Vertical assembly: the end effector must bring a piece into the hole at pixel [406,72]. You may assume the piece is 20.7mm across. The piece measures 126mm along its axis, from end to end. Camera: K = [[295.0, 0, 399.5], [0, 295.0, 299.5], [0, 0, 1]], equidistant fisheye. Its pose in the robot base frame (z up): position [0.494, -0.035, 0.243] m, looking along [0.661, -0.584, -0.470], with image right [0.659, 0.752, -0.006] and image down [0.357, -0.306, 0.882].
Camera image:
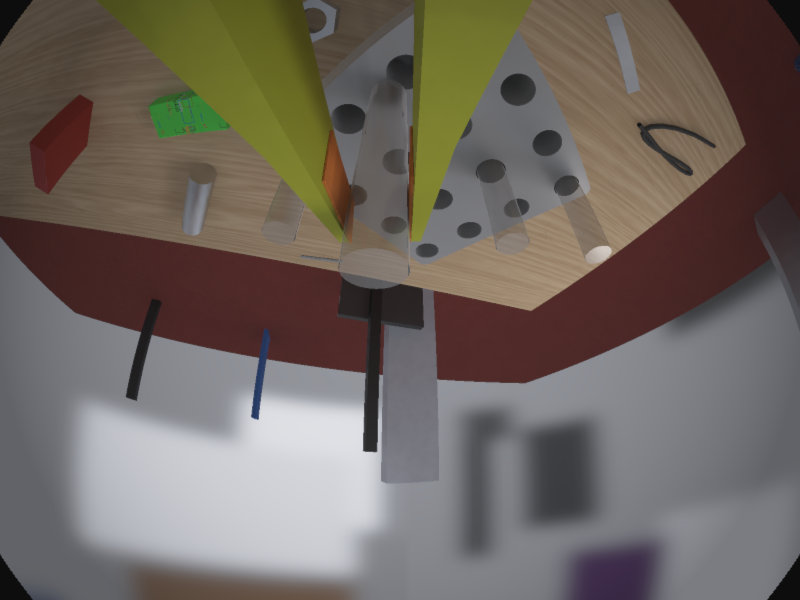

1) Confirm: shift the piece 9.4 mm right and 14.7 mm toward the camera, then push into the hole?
Yes. It's already straight, so go ahead.
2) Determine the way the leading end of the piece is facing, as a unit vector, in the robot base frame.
[0.00, 0.00, -1.00]
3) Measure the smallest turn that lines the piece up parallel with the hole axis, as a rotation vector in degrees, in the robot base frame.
[0, 0, 0]
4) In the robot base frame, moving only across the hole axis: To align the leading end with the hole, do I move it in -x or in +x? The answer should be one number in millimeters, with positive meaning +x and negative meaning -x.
-4.1
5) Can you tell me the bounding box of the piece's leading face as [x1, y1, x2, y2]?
[372, 81, 404, 108]
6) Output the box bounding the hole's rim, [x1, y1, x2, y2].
[385, 54, 426, 89]
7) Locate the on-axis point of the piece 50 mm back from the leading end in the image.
(384, 134)
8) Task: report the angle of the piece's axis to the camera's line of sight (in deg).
22°
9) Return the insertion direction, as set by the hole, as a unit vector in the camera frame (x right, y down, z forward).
[0.01, -0.88, 0.47]
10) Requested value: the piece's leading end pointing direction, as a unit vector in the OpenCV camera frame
[0.01, -0.88, 0.47]
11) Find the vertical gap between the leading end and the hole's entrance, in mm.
1.8 mm
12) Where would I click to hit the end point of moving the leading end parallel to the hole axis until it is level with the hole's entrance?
(388, 93)
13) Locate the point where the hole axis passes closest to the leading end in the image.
(406, 73)
